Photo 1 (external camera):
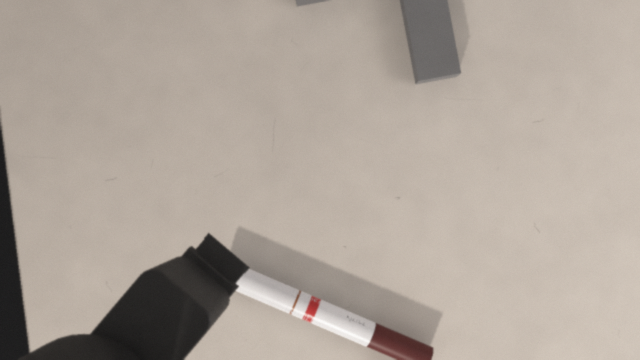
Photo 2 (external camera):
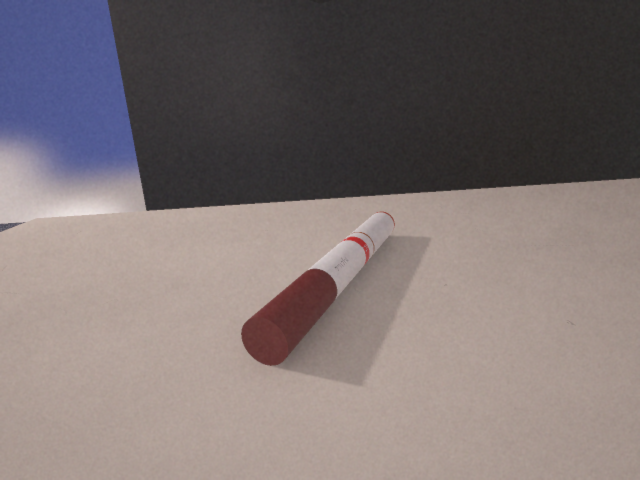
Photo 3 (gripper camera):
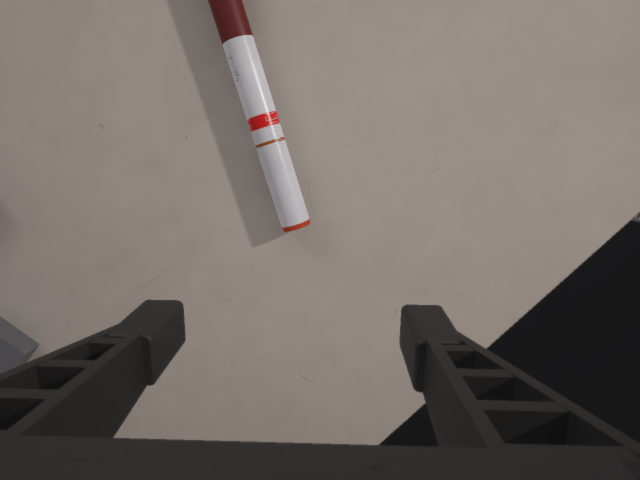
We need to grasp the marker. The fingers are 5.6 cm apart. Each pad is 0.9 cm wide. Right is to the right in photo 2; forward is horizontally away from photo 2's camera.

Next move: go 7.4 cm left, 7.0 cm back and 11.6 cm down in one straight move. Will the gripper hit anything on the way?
No.
